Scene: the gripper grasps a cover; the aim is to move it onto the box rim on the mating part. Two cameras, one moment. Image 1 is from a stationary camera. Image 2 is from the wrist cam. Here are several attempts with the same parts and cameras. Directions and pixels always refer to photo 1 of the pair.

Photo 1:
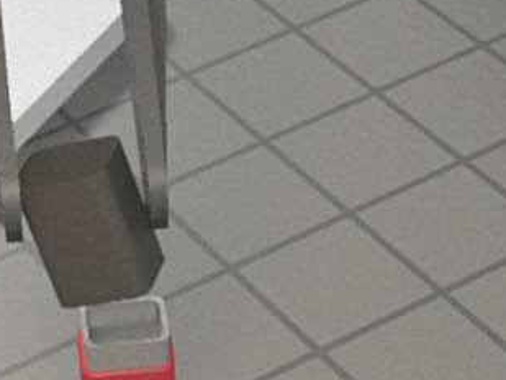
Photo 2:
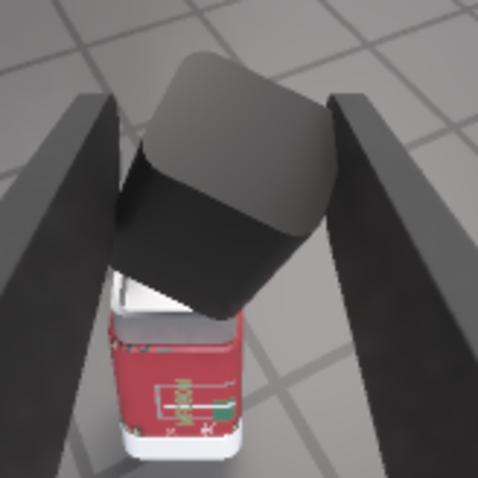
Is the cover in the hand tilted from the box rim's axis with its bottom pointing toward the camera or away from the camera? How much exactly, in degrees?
toward, 13°

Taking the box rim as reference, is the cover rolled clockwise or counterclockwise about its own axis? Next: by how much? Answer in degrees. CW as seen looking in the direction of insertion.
clockwise, 19°

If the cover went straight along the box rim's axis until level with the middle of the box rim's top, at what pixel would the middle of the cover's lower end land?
[114, 317]

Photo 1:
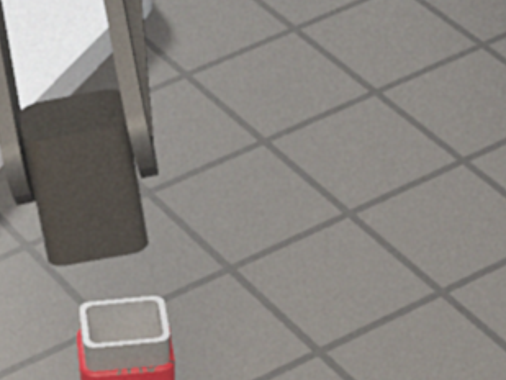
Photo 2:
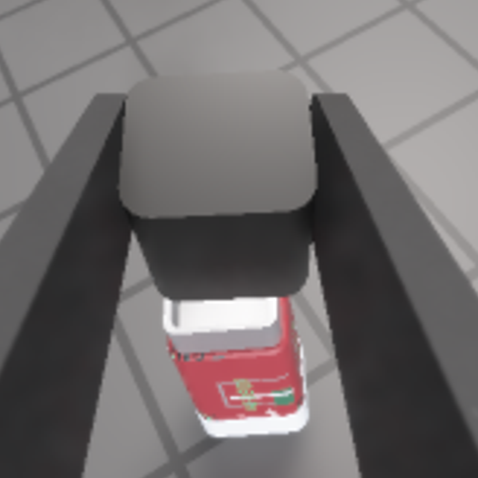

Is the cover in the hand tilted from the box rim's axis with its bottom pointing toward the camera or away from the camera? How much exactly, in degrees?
toward, 10°

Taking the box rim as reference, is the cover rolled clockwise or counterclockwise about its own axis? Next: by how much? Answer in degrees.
0°

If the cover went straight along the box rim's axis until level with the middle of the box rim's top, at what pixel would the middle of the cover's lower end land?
[100, 312]

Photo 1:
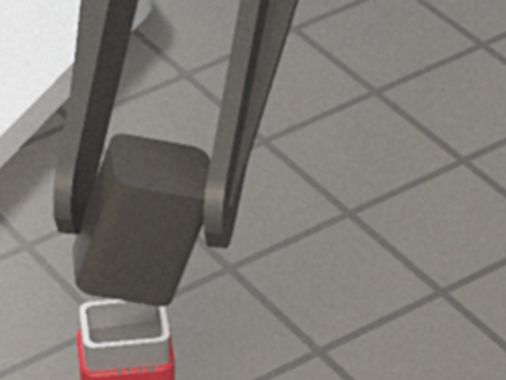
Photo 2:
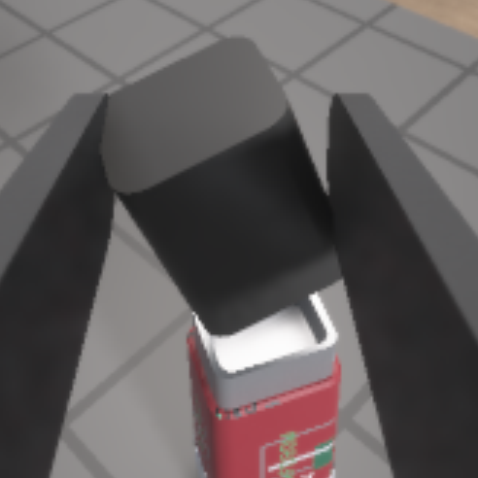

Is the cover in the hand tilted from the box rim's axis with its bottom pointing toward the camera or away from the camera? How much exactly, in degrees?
toward, 1°

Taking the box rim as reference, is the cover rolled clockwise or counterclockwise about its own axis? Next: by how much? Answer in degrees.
clockwise, 1°

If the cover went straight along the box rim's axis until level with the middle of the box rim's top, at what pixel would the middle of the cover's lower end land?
[123, 321]

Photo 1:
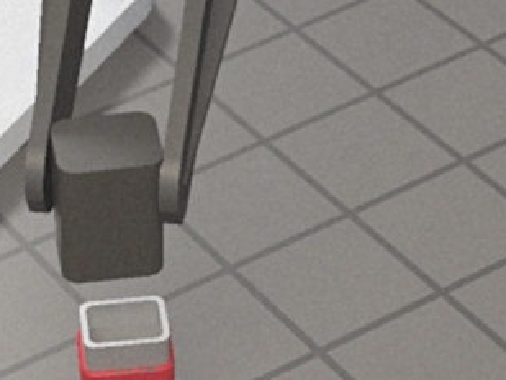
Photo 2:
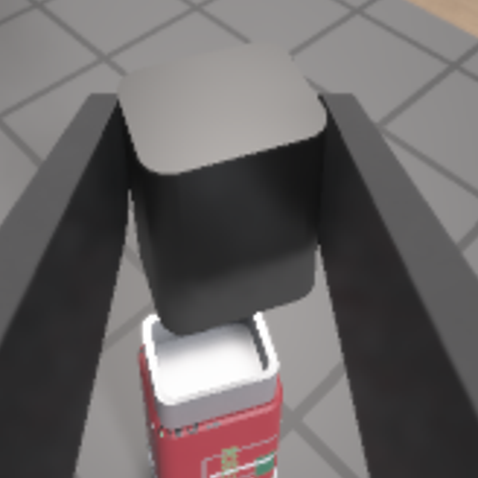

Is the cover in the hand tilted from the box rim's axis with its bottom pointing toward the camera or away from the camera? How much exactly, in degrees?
away, 1°

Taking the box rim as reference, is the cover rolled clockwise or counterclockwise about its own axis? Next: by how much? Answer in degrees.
counterclockwise, 3°

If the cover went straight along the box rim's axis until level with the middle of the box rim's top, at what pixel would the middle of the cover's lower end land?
[112, 322]
